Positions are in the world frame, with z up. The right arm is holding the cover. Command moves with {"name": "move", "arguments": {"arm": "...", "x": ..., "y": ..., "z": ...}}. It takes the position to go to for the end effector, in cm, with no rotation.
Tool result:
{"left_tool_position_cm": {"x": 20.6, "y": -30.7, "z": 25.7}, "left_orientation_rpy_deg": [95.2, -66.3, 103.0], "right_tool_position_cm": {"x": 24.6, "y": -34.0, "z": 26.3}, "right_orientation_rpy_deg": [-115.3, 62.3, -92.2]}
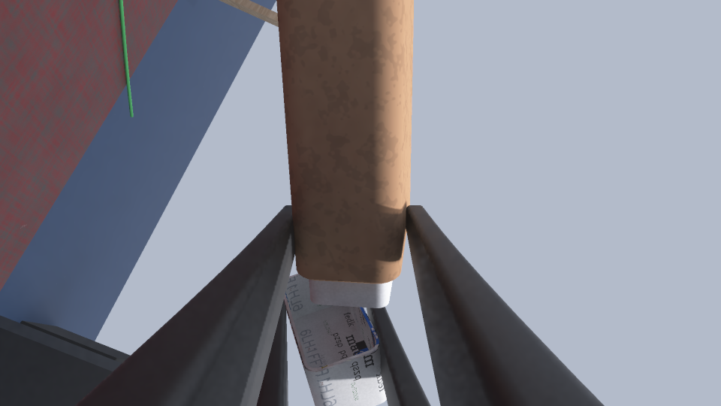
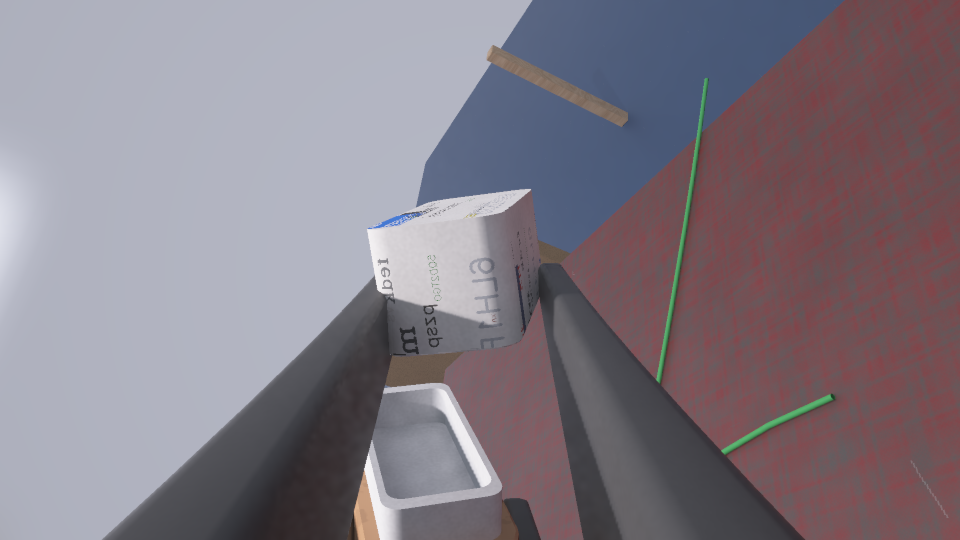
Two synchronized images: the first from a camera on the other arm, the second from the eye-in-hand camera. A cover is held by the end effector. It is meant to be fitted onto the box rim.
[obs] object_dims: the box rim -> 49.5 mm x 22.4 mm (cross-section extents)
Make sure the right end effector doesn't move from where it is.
{"name": "move", "arguments": {"arm": "right", "x": 24.6, "y": -34.0, "z": 26.3}}
